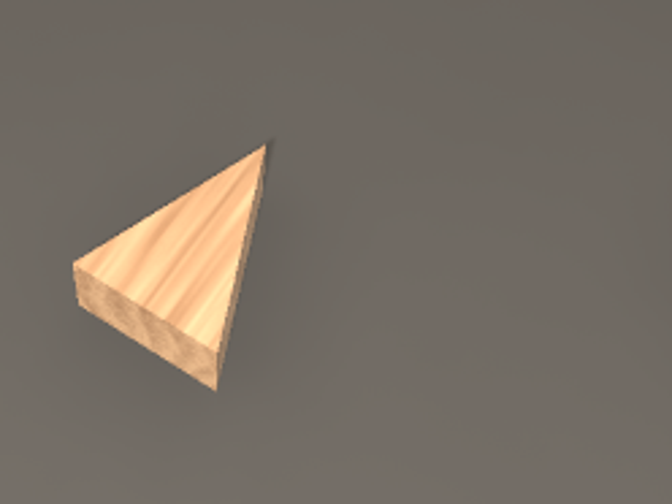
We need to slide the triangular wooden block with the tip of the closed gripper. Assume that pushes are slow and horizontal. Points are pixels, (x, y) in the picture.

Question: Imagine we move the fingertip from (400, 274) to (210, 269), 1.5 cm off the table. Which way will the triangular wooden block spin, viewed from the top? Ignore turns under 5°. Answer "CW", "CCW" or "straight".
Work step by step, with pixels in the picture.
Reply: In the picture, it goes mostly left.
The center of mass is at (186, 272).
The push's line passes through the center of mass.
Pushing left, through the center of mass, slides it with almost no turn.
Answer: straight
